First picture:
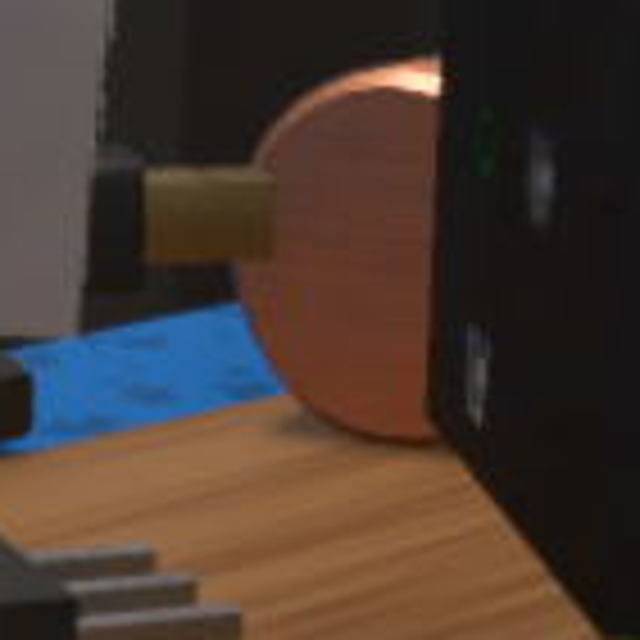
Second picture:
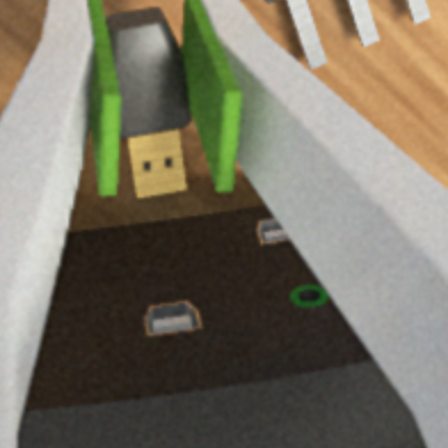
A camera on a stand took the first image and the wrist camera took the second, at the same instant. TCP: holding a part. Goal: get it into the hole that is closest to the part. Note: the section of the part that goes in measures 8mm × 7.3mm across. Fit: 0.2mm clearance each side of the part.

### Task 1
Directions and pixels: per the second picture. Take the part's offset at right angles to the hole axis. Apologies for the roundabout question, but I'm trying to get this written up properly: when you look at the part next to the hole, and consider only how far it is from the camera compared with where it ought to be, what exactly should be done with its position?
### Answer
Move it closer to the camera

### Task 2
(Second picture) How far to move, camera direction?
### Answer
3.2 mm toward the camera.

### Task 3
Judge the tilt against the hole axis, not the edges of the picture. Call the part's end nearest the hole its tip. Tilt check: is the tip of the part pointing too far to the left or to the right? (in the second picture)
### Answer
right

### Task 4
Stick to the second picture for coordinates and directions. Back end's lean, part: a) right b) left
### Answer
b

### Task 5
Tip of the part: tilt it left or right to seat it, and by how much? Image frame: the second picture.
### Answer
Left by 3°
